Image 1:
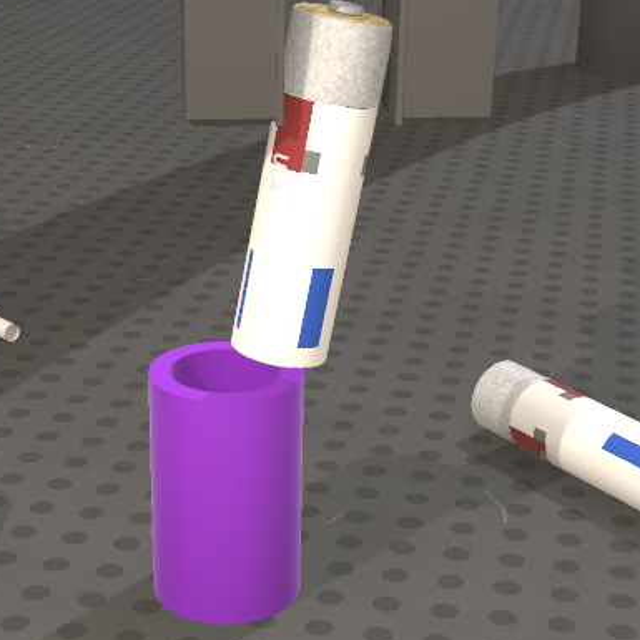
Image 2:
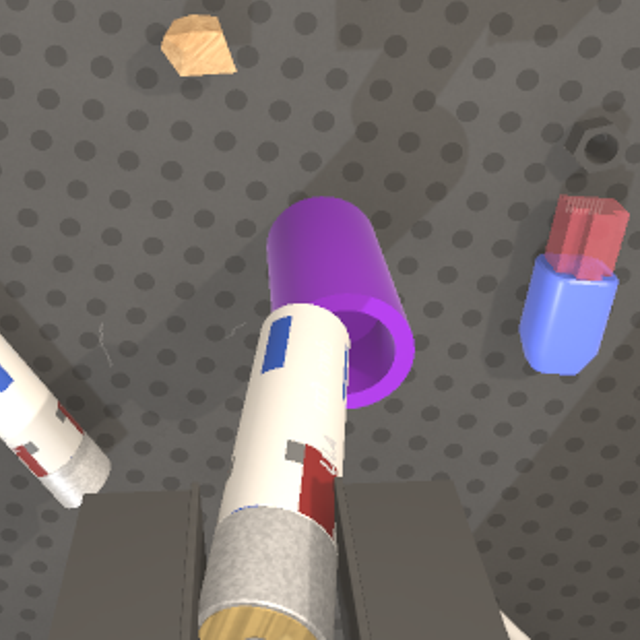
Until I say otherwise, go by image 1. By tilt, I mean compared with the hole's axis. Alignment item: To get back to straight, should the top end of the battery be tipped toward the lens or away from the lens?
The top end should be tipped 3° toward the lens.
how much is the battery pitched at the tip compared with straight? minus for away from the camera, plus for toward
+3°
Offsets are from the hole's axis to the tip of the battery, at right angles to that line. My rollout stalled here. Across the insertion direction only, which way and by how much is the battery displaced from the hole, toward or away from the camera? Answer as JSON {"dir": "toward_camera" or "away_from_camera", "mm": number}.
{"dir": "toward_camera", "mm": 6.9}
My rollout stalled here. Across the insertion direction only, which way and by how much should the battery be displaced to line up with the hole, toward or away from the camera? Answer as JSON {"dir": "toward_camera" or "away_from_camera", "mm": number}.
{"dir": "away_from_camera", "mm": 6.9}
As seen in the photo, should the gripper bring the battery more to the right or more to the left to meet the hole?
It should bring it more to the left.
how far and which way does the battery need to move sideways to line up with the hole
7.8 mm left
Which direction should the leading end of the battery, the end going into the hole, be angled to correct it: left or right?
right
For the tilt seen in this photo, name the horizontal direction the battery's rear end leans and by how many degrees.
Right, 10°
